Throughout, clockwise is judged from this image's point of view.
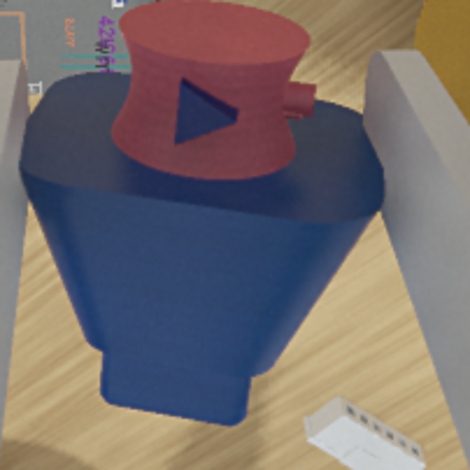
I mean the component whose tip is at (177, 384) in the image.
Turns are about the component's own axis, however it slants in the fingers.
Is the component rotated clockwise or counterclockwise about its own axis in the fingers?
Clockwise
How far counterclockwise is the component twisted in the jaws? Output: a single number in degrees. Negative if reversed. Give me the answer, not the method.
-11
